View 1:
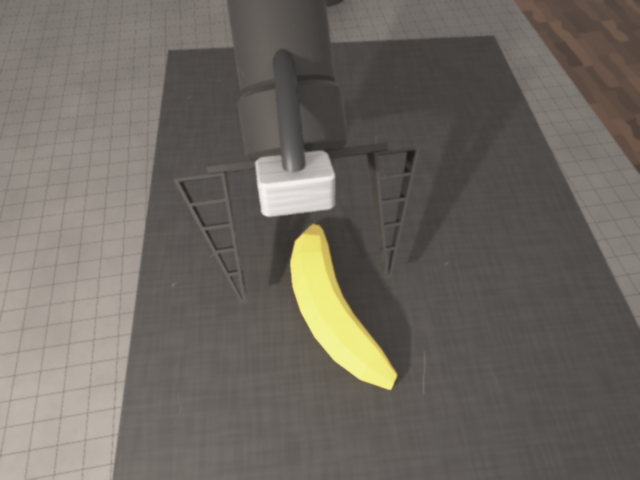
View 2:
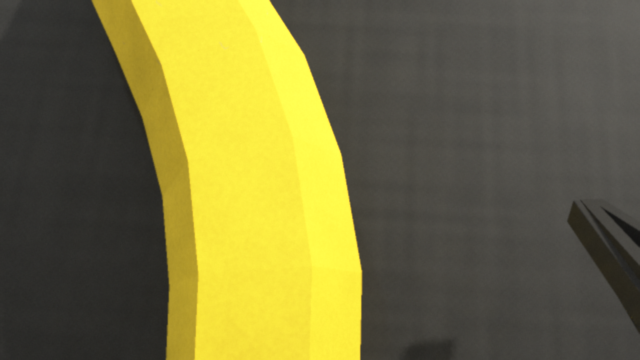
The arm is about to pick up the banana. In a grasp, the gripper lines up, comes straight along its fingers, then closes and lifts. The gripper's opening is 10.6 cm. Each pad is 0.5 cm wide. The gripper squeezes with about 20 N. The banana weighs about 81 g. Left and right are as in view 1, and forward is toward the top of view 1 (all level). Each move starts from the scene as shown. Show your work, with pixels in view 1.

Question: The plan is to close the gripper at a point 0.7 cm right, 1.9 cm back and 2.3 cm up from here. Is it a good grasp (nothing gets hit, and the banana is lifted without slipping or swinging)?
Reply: Open fingertips: (252, 312) and (400, 287)
Their height above the table: 4.3 cm
Way in: clear.
Between the pads: nothing. They close 1.6 cm to the side of it.
Answer: No.

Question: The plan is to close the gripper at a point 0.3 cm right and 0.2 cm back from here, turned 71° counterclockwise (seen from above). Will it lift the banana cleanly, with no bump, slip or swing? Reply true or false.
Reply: Open fingertips: (310, 358) and (330, 234)
Their height above the table: 2.0 cm
Way in: clear.
The fingers overlap it by 1.6 cm from their tips.
They meet a corner or a slope.
That's too steep for friction to hold.
Answer: false

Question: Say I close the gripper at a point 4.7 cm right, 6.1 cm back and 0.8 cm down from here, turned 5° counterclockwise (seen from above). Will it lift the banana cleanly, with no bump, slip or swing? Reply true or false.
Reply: Open fingertips: (310, 393) and (450, 352)
Their height above the table: 1.2 cm
Way in: clear.
The fingers overlap it by 2.8 cm from their tips.
They meet a corner or a slope.
That's too steep for friction to hold.
Answer: false
